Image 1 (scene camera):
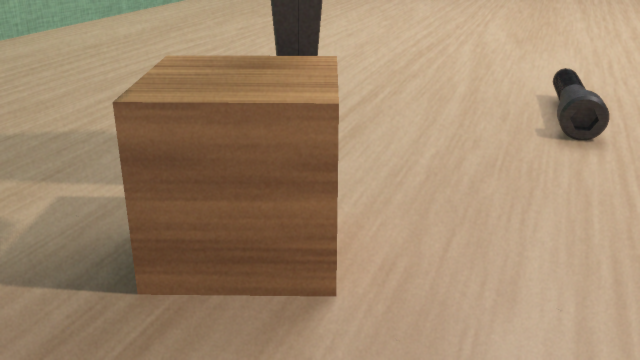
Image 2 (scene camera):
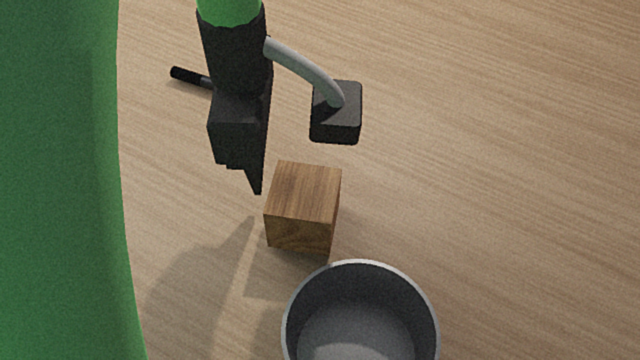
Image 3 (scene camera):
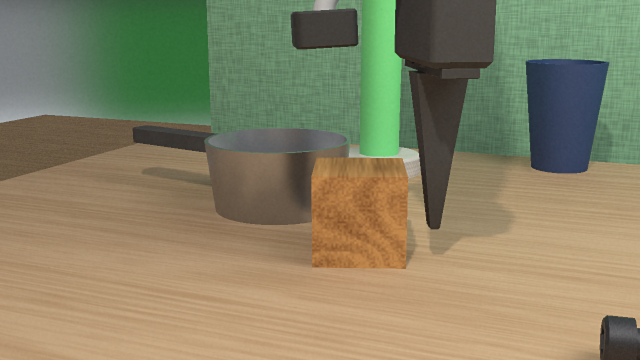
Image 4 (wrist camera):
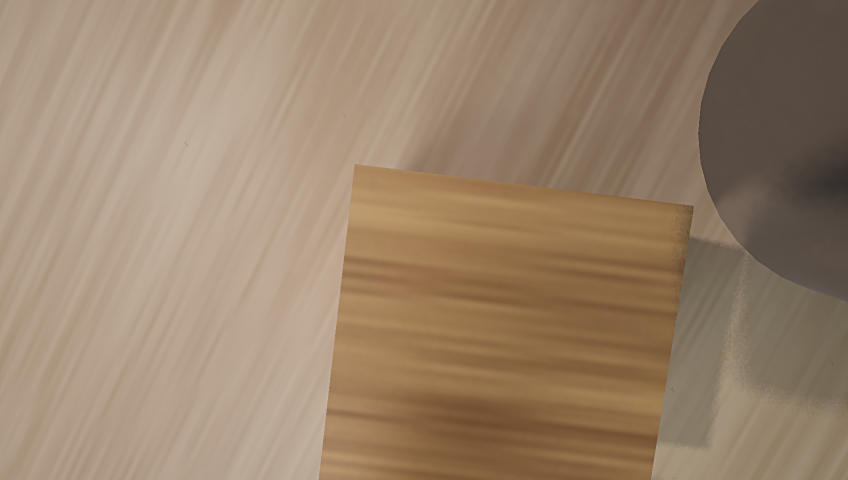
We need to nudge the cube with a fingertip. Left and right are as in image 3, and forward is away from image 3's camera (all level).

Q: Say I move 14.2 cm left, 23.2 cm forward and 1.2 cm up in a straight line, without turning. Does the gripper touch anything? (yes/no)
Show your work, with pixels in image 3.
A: Path of the gripper's tip: [433, 227] to [254, 147]
Height above the table: 2.4 cm to 3.7 cm
After 1.8 cm, a finger hits the cube at [404, 165].
Answer: yes
